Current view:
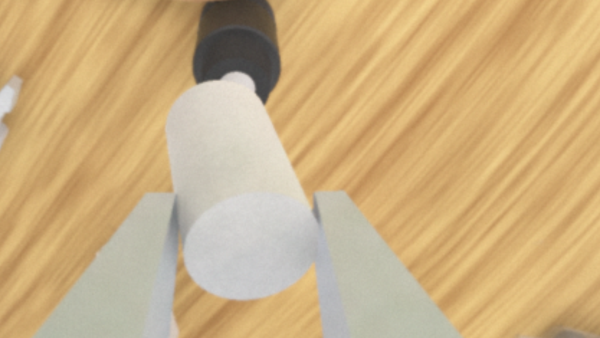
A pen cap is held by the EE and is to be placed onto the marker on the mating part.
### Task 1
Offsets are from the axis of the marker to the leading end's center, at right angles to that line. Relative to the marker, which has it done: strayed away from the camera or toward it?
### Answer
toward
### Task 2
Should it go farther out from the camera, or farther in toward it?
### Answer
Farther out from the camera, 2 mm.
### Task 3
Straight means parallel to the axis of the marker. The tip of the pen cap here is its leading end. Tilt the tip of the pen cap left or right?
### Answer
Right
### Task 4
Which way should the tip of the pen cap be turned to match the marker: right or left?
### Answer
Right
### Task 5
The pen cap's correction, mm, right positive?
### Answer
3 mm
